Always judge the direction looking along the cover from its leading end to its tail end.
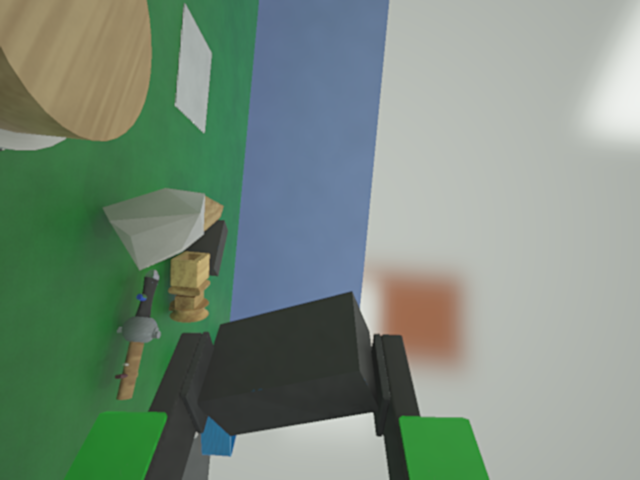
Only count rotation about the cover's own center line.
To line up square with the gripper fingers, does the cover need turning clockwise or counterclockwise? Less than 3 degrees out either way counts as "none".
counterclockwise

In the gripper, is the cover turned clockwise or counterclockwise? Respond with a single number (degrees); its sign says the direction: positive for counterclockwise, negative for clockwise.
-19.9
